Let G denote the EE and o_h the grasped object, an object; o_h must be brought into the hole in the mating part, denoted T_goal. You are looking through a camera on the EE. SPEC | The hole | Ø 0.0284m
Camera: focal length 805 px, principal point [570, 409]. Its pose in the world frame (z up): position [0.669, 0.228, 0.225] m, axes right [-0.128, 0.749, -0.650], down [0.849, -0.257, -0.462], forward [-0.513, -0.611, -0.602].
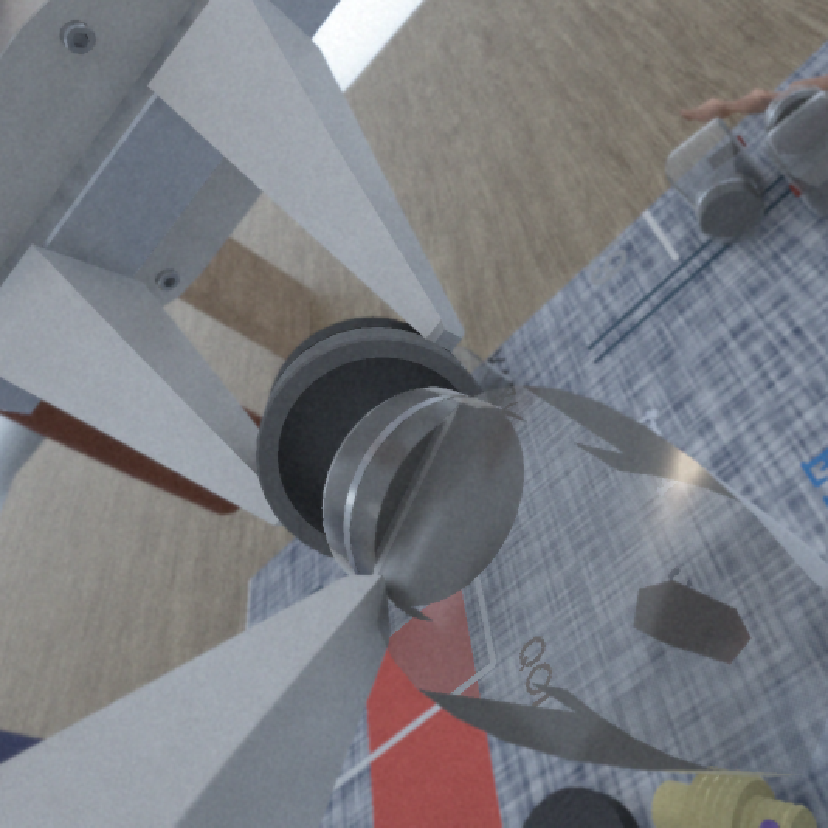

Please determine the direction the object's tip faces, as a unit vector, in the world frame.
[-0.44, -0.87, 0.20]
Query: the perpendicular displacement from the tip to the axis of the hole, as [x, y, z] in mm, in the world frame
[-0.4, -1.0, 3.4]
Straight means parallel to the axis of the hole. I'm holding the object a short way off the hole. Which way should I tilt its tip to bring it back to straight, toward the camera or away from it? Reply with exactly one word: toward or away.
away
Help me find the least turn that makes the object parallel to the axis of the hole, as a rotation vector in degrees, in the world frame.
[23, -15, -14]
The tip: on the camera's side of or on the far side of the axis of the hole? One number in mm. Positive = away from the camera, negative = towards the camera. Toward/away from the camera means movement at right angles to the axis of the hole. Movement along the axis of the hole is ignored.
2.4
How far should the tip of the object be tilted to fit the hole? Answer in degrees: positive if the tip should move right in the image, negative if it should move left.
+29°
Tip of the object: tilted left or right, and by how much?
Left by 29°
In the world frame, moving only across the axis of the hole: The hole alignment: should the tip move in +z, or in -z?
+z
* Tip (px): [410, 485]
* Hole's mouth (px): [383, 455]
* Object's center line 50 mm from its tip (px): [729, 645]
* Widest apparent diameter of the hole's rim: 204 px
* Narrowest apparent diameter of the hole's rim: 189 px
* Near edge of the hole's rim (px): [357, 360]
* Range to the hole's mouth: 11.8 cm
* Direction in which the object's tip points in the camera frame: [-0.73, -0.24, 0.64]
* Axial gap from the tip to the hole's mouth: 9.0 mm
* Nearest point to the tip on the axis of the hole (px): [387, 474]
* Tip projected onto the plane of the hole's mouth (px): [404, 465]
